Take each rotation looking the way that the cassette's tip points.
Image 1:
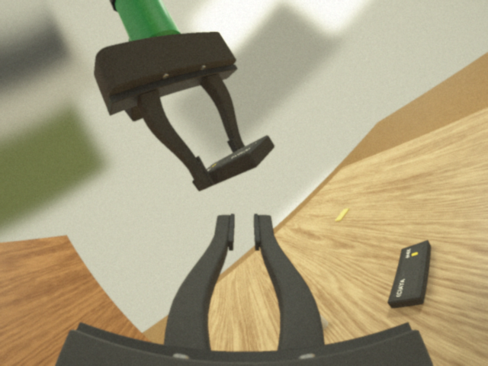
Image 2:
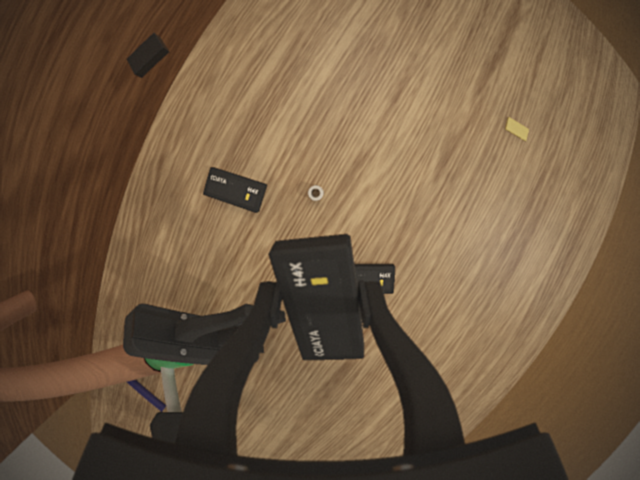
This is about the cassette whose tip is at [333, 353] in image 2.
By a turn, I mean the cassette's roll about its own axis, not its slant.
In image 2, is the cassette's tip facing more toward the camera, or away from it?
away
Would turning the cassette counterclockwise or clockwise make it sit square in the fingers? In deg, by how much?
7 deg counterclockwise
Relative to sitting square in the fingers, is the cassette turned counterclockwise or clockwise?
clockwise
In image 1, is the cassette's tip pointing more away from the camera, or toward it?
toward
